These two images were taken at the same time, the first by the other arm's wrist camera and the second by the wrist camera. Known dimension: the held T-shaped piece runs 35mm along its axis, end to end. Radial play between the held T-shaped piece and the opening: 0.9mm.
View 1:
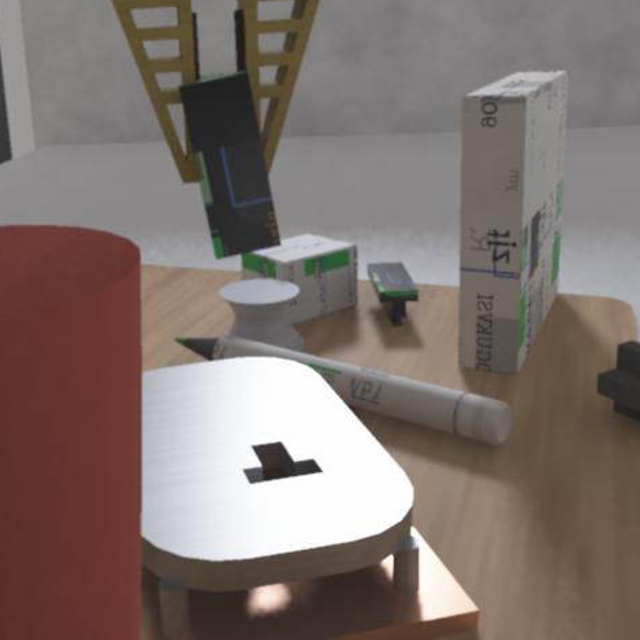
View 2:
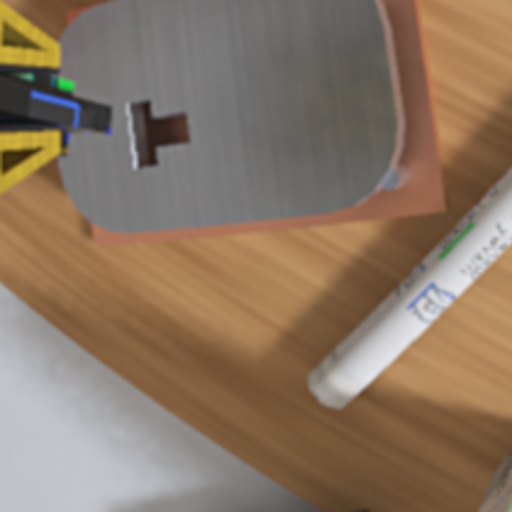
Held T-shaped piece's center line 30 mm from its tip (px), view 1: (216, 103)
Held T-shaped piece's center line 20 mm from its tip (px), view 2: (7, 102)
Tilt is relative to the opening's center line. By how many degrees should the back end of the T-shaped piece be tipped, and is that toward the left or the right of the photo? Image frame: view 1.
9°, toward the right.
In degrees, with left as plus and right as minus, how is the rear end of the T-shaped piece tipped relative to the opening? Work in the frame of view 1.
+9°
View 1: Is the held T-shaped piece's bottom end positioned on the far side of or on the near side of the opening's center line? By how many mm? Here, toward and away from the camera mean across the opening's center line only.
Far side, 9.9 mm
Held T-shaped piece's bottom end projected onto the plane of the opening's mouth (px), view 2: (198, 117)
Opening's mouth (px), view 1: (276, 460)
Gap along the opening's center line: 44.7 mm
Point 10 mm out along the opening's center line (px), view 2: (136, 132)
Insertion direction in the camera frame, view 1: [0.06, 0.97, 0.24]
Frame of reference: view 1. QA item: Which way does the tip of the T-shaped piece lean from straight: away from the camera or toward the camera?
The tip leans 2° away from the camera.
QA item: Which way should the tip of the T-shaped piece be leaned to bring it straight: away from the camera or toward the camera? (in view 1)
The tip should be leaned 2° toward the camera.
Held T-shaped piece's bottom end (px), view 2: (81, 120)
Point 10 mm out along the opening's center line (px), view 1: (274, 416)
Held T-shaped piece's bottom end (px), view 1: (245, 243)
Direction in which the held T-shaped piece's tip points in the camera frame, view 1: [0.21, 0.94, 0.26]
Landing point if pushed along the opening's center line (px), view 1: (254, 438)
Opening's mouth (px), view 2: (159, 131)
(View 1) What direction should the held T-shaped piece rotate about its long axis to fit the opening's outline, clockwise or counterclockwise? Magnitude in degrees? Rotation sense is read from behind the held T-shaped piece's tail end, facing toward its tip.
Counterclockwise, 9°
